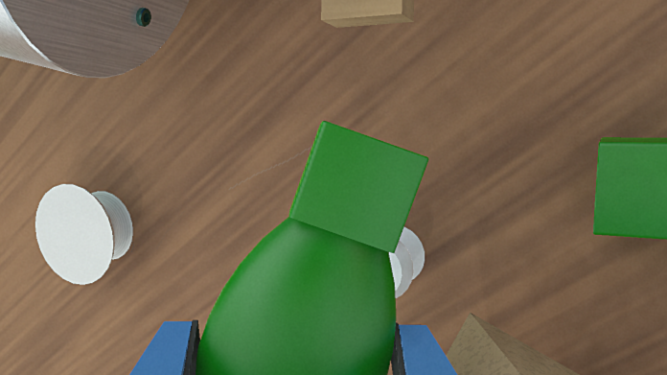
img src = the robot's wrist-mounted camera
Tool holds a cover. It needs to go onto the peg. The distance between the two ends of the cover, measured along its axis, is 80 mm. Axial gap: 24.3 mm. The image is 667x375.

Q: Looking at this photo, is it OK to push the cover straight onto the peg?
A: No. Tilt the cover's rear end 18 degrees right, pivoting on its leading end. Turn it 25 degrees counterclockwise, as seen from its rear end. Shift the cover 1.7 mm left. Then slide it straight on.

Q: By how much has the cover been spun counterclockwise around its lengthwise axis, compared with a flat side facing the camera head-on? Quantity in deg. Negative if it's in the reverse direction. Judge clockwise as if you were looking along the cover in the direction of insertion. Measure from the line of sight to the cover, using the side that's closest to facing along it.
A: -6
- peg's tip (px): [367, 21]
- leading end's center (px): [372, 139]
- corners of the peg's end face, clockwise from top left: [321, 20], [401, 13], [413, 21], [336, 27]
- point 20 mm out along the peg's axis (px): [365, 119]
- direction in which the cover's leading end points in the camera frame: [0.33, -0.94, -0.10]
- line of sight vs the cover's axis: 87 degrees
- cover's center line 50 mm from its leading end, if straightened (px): [367, 372]
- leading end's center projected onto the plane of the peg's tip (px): [375, 20]
